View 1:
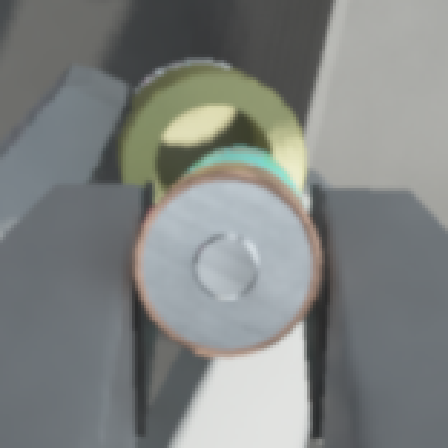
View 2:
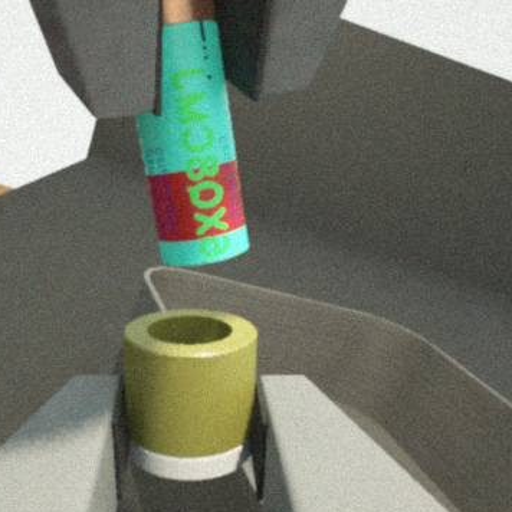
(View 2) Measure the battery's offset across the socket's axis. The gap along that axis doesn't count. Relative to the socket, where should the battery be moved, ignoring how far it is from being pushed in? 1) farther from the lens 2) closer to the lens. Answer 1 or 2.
1
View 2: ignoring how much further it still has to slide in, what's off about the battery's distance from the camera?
it's too close
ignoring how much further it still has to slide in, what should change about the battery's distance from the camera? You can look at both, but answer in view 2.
make it farther
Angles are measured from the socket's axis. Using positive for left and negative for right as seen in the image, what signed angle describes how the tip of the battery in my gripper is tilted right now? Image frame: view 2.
-10°
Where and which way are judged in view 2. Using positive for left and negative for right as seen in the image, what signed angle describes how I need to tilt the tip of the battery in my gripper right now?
10°
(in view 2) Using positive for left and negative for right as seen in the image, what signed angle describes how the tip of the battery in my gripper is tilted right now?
-10°
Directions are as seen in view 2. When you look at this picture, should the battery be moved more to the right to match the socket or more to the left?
left
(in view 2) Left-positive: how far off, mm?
-3 mm
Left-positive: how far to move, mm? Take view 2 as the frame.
3 mm
